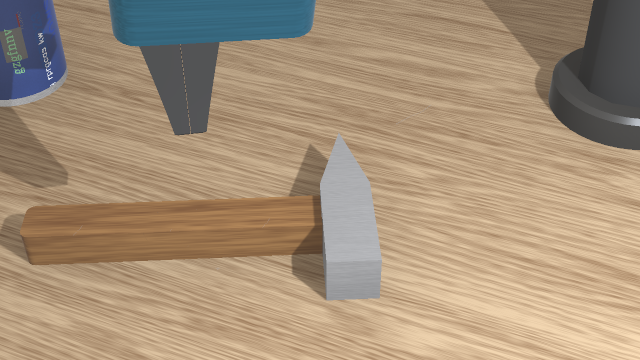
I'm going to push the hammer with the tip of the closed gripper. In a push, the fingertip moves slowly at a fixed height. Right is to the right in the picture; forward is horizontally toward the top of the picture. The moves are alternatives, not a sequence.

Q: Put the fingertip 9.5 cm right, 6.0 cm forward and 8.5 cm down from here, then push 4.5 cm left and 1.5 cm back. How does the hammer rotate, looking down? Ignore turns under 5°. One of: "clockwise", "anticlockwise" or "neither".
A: anticlockwise

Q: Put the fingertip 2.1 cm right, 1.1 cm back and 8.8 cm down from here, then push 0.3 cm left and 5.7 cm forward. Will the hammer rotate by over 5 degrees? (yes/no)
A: yes

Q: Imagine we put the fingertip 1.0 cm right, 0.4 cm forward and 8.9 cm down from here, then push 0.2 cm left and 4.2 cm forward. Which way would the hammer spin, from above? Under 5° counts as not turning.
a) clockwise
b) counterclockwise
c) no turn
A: a

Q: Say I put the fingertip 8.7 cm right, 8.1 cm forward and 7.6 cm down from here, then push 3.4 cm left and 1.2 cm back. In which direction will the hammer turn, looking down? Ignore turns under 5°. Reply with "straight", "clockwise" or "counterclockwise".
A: counterclockwise

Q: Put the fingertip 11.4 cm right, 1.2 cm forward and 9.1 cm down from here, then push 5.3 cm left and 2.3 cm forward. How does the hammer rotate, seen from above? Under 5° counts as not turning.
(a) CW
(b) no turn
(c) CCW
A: b
